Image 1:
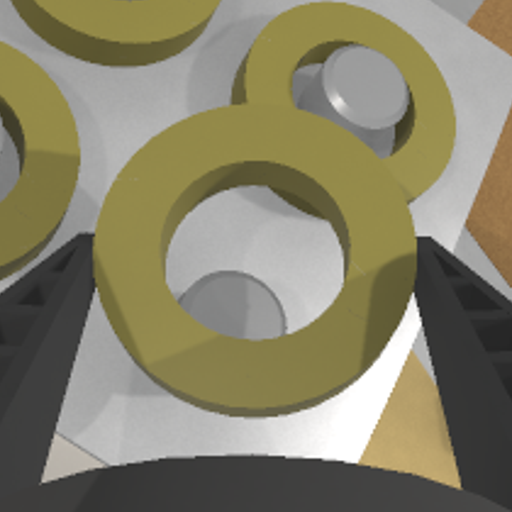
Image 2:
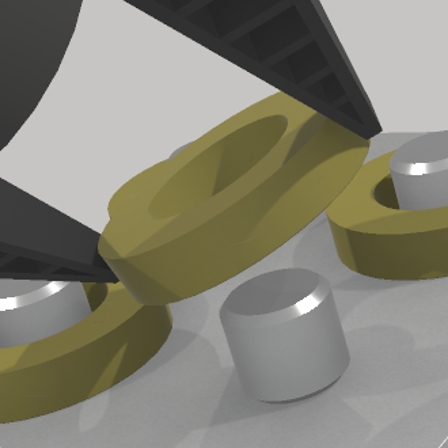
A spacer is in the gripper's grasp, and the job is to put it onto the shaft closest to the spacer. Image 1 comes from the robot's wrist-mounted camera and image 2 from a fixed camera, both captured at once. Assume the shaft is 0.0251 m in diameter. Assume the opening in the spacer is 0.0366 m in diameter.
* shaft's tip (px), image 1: (236, 321)
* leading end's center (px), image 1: (254, 267)
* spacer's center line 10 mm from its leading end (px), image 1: (255, 252)
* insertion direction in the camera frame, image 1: [-0.30, 0.51, 0.80]
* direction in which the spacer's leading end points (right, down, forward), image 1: [0.02, 0.52, 0.85]
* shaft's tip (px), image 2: (272, 291)
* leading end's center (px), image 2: (250, 212)
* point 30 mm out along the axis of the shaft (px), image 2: (235, 166)
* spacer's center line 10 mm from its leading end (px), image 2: (224, 176)
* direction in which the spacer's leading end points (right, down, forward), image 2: [0.53, 0.79, 0.30]
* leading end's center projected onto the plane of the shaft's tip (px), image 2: (269, 277)
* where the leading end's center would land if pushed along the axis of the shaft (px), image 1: (230, 289)

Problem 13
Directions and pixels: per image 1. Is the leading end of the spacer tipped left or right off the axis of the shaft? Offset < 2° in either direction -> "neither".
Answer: right

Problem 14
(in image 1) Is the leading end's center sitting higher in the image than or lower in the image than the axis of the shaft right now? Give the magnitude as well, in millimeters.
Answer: higher, 7.2 mm

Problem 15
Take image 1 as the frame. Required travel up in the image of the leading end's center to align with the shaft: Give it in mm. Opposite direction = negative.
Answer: -7.2

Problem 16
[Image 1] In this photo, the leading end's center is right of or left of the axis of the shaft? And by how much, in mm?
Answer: left, 1.2 mm

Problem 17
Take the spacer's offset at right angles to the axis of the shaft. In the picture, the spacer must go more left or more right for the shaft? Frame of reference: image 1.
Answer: More right

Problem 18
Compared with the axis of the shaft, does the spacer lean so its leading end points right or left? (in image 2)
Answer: right

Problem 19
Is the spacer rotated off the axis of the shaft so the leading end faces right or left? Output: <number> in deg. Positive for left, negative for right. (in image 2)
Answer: -18
